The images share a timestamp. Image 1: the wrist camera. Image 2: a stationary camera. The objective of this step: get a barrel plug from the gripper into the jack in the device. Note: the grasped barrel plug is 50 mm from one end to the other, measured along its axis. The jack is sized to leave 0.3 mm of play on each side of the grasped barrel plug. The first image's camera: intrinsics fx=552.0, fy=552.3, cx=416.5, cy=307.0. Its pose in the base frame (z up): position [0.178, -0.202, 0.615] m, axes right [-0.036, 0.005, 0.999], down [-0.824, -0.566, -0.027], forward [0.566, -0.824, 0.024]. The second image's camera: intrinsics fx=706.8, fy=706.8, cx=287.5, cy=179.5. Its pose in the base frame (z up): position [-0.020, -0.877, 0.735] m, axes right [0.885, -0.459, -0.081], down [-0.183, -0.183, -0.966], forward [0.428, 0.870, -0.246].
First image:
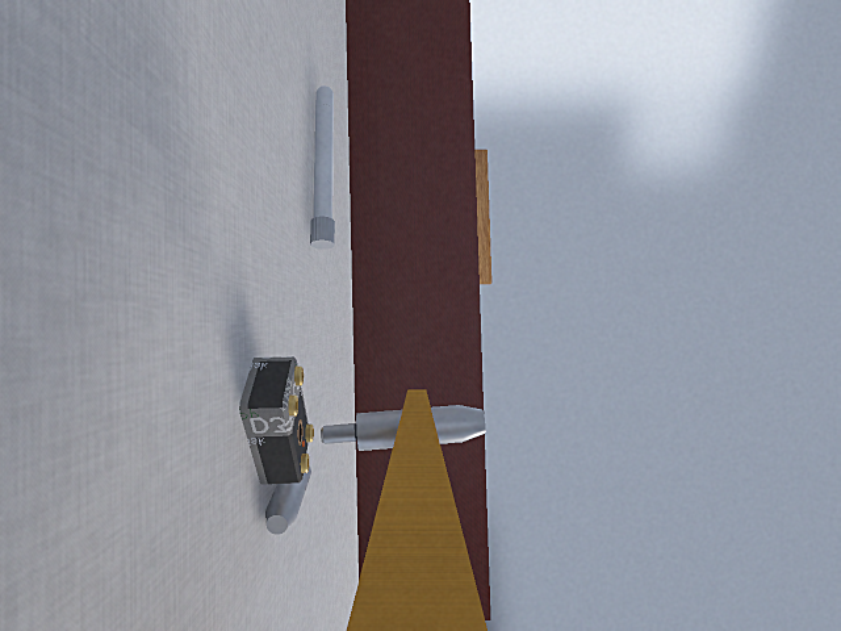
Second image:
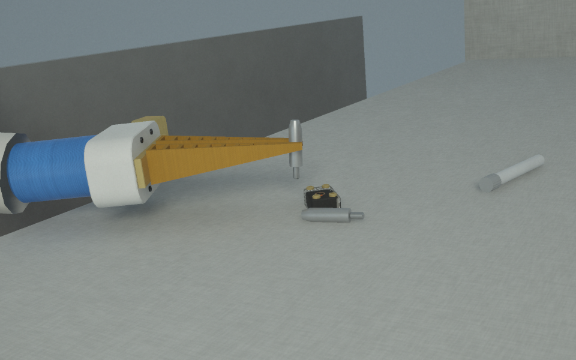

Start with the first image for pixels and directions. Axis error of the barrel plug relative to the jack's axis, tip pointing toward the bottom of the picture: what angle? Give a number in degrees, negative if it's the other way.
3

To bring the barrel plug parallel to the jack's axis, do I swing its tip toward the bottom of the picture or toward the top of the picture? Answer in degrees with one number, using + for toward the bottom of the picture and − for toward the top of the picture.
-3

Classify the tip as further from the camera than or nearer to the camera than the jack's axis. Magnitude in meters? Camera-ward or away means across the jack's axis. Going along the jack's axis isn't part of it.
Nearer, 0.0235 m

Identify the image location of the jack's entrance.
(300, 432)

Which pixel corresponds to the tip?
(321, 435)

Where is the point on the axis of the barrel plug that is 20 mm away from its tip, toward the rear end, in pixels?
(387, 429)

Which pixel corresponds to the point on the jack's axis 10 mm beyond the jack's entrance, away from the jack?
(329, 431)

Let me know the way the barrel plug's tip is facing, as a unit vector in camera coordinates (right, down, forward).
[-1.00, 0.07, -0.06]

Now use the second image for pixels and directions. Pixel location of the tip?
(296, 178)

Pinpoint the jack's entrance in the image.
(319, 193)

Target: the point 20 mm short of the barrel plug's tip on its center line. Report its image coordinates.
(295, 155)

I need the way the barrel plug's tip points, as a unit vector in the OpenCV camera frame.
[0.03, 0.97, 0.23]

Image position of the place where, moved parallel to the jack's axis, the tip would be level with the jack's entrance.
(297, 190)

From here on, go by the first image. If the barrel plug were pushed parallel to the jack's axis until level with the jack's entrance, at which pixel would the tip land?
(285, 436)
